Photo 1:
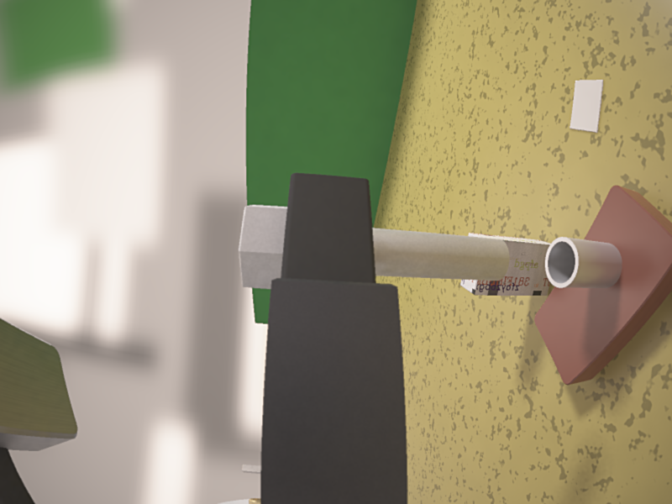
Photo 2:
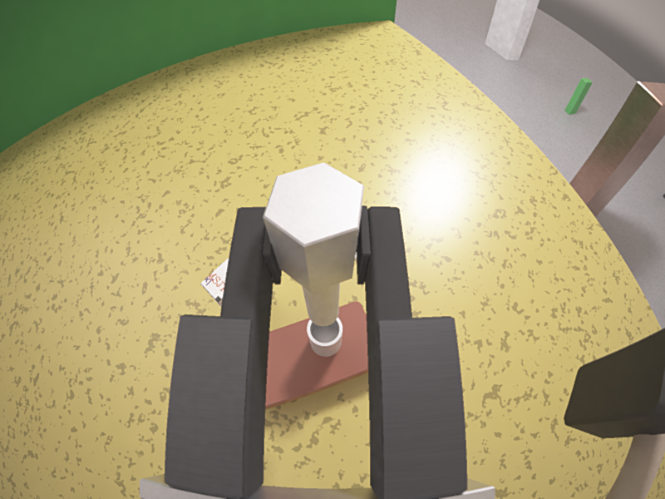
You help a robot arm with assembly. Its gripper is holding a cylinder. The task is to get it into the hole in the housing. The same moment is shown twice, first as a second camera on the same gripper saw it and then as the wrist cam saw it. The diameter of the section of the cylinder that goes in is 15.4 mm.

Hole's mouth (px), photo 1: (560,262)
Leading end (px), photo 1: (497,259)
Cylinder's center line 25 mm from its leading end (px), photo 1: (437,256)
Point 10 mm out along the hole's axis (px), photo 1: (544,261)
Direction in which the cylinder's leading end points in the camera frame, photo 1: [0.99, 0.06, 0.11]
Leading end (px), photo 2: (323,311)
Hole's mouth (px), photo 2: (324,328)
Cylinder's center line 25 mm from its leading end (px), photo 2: (321,292)
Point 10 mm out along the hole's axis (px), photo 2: (324,324)
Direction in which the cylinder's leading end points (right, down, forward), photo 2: [0.00, 0.49, 0.87]
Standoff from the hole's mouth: 0.035 m
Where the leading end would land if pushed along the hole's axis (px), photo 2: (324,330)
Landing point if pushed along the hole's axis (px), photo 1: (561,264)

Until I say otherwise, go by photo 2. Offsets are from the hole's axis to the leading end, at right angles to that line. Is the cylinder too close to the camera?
Yes.

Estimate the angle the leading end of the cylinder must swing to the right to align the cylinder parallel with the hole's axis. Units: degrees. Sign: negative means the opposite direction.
0

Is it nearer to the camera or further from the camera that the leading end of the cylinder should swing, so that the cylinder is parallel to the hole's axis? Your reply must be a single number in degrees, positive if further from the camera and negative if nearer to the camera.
0

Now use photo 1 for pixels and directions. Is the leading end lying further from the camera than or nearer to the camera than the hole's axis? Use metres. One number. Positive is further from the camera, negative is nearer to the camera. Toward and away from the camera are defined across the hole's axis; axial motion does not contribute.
0.000
